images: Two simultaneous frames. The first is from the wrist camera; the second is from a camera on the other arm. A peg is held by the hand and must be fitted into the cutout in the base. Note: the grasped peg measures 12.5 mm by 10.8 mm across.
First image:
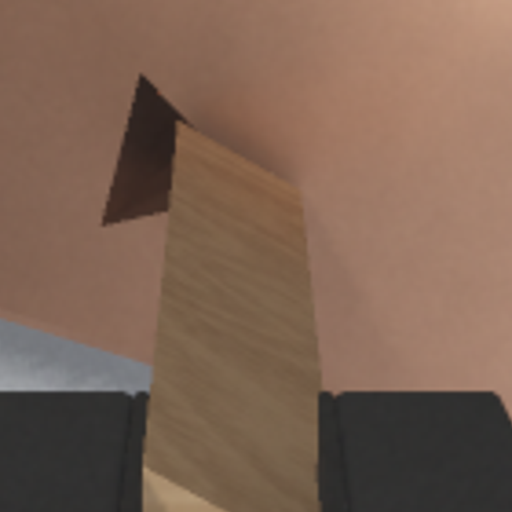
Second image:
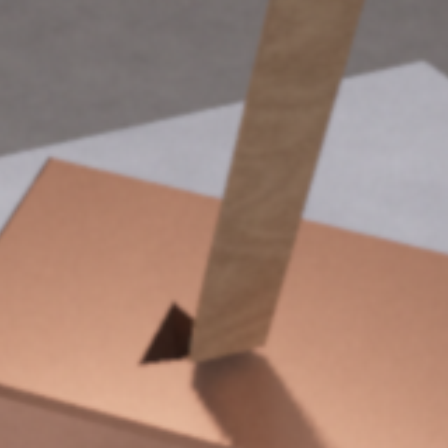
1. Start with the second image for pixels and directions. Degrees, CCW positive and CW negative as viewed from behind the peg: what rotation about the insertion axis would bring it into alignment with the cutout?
-14.7°
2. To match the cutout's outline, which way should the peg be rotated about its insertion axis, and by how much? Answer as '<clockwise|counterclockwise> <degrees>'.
clockwise 14.7
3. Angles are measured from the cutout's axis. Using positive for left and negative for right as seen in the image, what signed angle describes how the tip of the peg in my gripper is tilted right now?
9.9°
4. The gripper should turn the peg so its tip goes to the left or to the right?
So the tip goes to the right.
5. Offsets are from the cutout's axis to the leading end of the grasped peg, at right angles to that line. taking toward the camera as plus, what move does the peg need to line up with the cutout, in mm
-2 mm
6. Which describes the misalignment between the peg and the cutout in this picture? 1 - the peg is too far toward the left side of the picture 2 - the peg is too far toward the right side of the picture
2
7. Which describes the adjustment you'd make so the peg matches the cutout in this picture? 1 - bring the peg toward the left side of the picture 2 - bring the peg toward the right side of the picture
1
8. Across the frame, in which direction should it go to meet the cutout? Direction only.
left
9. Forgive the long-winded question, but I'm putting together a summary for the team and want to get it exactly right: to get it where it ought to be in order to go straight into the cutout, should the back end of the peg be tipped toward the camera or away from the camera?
Away
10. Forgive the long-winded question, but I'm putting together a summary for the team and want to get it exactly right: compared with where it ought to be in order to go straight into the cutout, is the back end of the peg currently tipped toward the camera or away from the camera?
Toward
